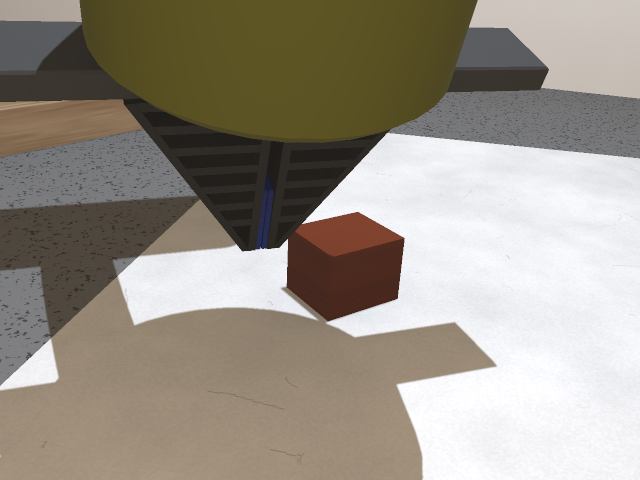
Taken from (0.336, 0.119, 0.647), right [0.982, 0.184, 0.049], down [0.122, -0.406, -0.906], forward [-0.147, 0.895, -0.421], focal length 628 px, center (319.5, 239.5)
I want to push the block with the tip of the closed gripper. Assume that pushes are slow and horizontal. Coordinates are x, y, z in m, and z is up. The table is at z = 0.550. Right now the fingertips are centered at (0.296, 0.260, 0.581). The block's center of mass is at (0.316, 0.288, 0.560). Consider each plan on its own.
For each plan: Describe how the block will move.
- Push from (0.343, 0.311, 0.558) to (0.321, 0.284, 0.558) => It slides, and turns clockwise by about 40° (seen from above).
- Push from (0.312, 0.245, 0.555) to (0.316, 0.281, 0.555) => It slides along with almost no turn.
